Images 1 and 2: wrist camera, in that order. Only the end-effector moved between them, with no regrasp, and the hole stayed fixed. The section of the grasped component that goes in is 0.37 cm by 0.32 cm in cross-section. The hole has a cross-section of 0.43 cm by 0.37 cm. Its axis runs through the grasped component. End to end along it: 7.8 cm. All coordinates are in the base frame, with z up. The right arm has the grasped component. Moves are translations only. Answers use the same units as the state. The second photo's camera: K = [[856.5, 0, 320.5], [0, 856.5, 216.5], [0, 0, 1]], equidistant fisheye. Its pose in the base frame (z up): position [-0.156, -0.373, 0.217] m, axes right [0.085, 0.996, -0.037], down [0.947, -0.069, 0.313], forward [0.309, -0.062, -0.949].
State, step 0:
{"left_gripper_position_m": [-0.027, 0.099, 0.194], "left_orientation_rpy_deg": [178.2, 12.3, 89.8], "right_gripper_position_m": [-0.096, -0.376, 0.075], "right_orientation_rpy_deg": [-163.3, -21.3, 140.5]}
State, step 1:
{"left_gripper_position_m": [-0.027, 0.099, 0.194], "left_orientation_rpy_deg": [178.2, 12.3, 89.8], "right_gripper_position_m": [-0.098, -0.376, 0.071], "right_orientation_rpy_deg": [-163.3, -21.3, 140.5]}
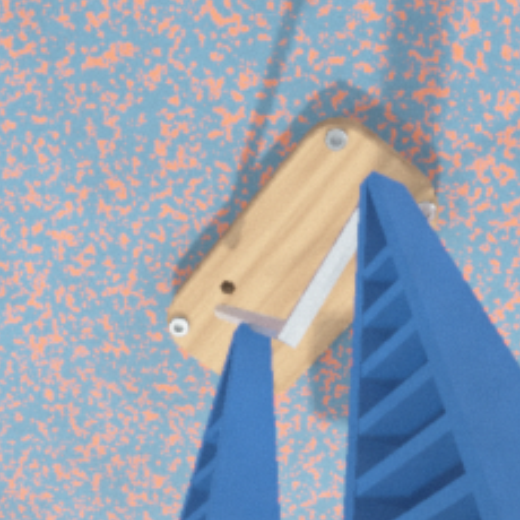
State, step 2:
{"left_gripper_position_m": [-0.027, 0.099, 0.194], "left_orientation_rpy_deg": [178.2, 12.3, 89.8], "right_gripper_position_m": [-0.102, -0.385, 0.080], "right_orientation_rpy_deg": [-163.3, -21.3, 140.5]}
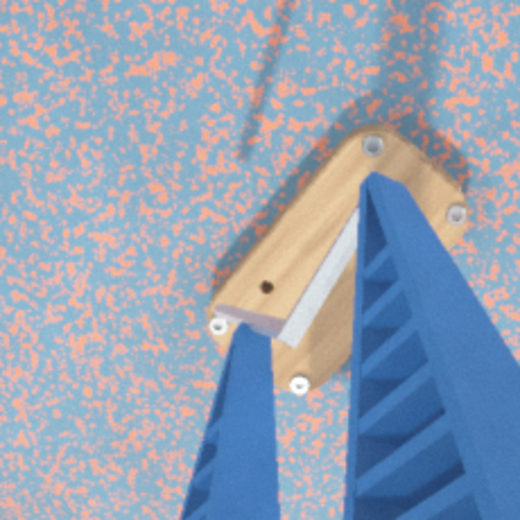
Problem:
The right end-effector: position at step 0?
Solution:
[-0.096, -0.376, 0.075]

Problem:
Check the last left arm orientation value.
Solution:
[178.2, 12.3, 89.8]
